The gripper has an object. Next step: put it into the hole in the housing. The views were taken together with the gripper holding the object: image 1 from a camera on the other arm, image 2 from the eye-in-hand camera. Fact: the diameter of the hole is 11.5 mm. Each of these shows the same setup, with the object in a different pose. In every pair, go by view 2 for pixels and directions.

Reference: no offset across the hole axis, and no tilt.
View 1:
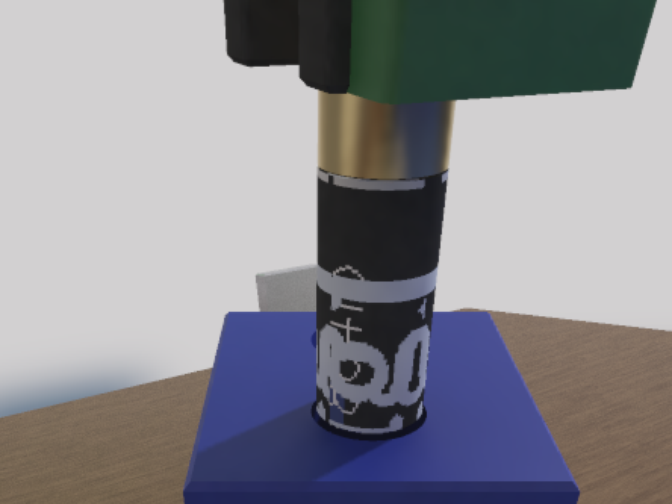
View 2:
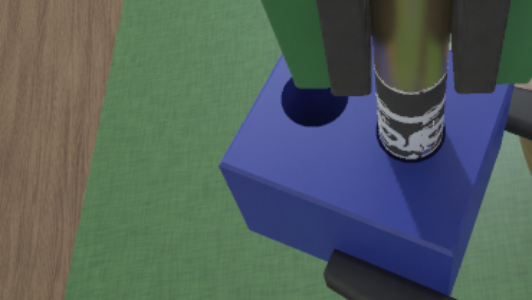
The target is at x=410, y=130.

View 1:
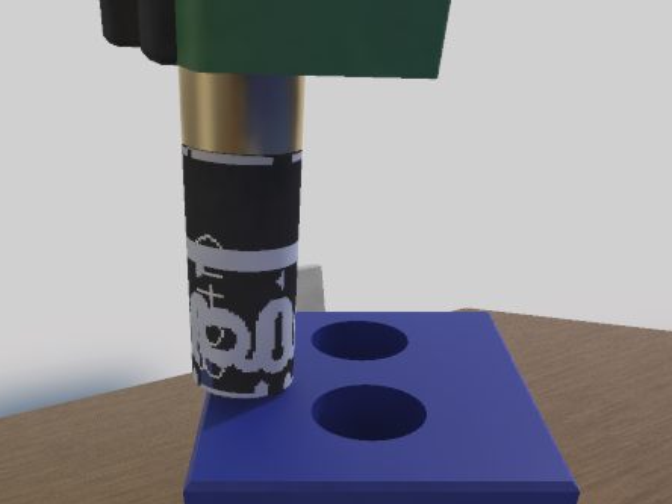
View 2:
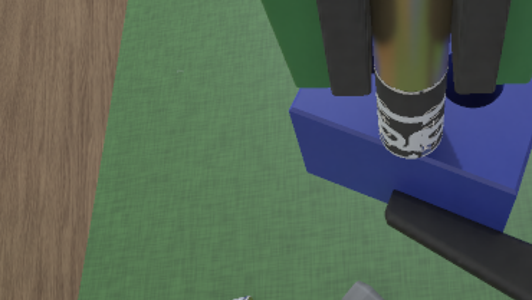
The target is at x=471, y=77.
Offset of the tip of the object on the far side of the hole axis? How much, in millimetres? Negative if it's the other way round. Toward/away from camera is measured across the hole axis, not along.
-11.0

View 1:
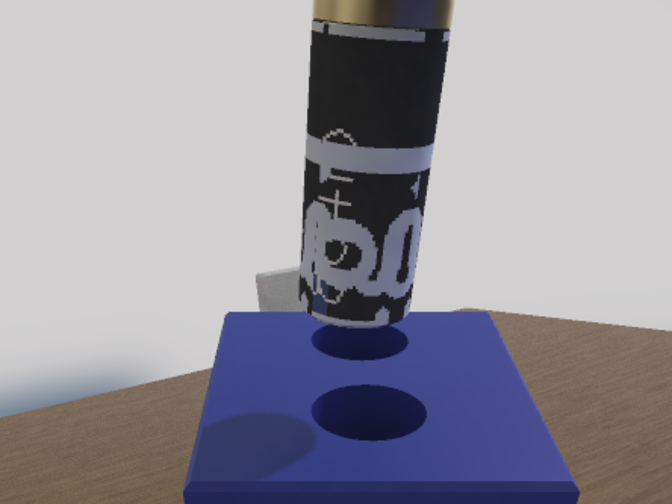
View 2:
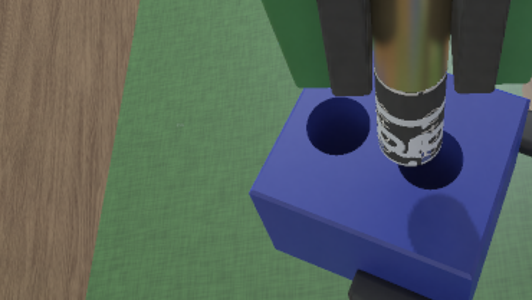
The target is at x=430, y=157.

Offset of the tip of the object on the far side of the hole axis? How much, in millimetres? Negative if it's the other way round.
-0.6

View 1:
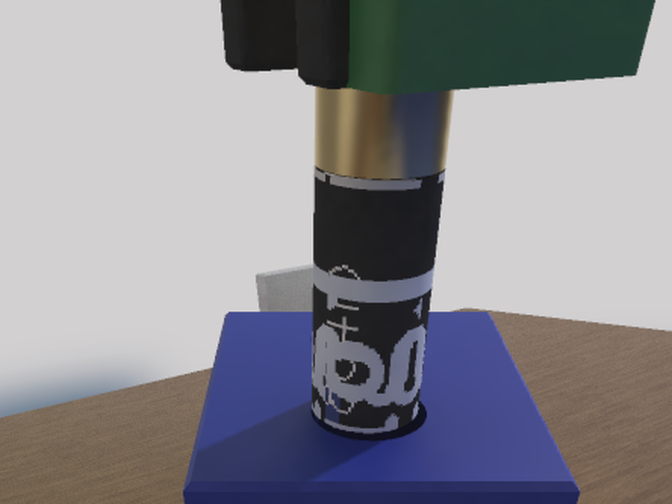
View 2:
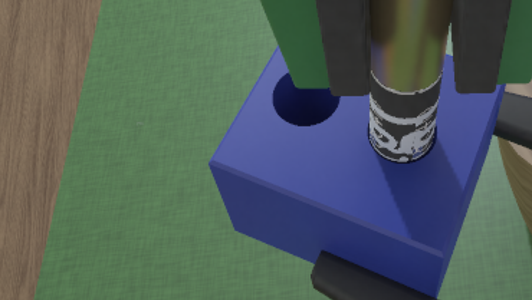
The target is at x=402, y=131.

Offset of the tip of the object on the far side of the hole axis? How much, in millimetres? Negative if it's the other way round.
-0.4

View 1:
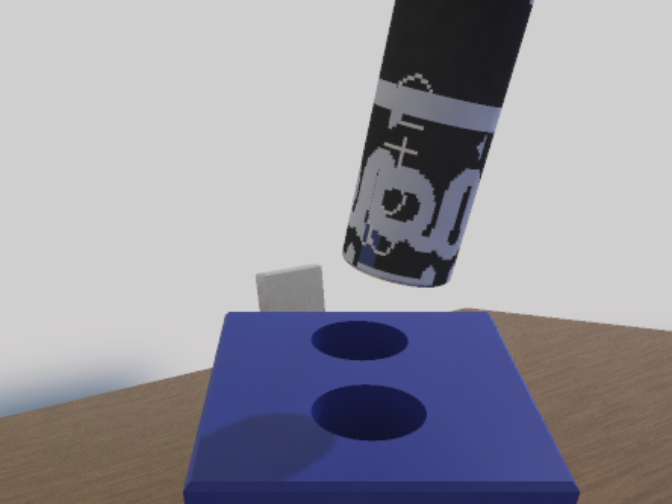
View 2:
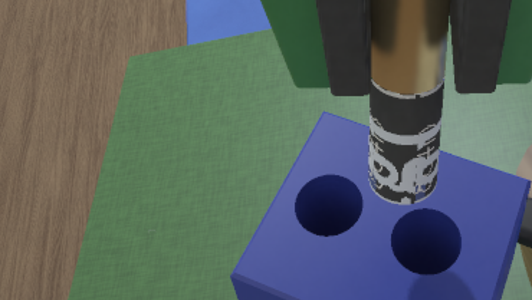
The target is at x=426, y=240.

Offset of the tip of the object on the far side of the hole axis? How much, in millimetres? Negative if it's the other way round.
3.7

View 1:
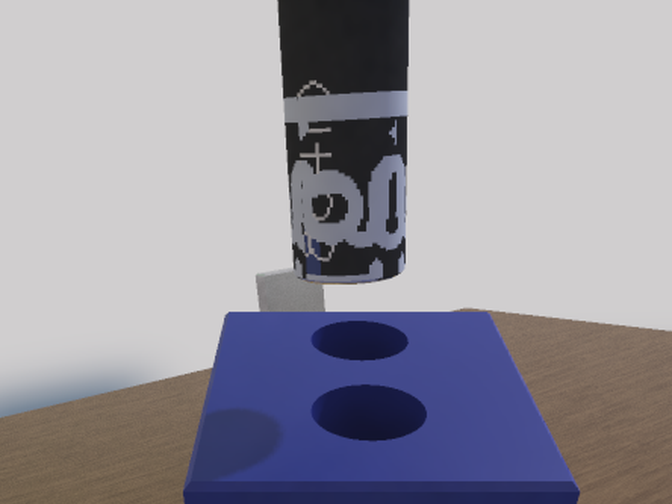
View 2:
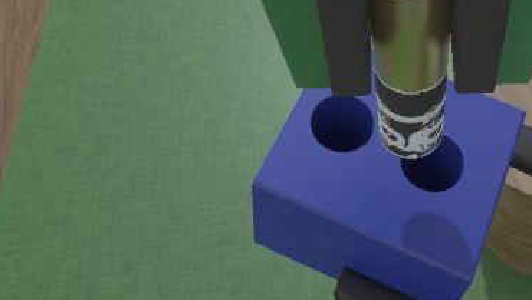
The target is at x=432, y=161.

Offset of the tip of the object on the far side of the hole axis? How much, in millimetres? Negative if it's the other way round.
-1.9
